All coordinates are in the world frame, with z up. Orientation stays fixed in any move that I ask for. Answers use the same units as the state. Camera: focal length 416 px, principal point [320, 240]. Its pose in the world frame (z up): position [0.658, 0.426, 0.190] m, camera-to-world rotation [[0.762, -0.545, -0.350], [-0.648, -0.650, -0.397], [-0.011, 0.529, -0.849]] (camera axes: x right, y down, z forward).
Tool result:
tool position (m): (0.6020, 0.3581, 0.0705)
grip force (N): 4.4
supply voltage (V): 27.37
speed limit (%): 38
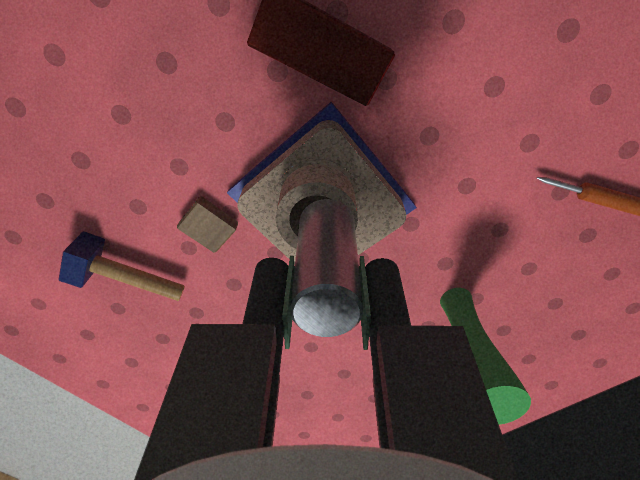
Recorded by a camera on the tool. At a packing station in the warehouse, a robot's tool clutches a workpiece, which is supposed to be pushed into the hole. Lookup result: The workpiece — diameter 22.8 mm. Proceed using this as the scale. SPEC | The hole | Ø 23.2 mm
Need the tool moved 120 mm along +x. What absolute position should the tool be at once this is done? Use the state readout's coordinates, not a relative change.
(0.7220, 0.3581, 0.0705)
